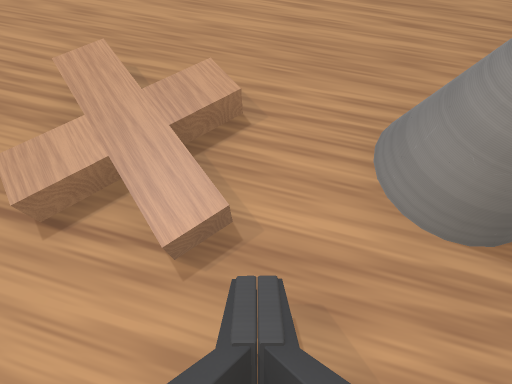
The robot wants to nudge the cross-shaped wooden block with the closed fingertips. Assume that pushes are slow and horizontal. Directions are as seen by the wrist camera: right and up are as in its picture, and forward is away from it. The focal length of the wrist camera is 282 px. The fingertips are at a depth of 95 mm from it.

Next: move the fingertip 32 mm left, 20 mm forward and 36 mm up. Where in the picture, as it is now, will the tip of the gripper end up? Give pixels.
(178, 193)

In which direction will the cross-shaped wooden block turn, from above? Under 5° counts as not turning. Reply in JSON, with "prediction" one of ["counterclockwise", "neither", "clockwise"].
{"prediction": "neither"}

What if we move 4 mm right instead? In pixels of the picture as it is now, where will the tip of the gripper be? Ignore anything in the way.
(269, 302)

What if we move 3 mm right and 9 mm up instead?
(265, 277)
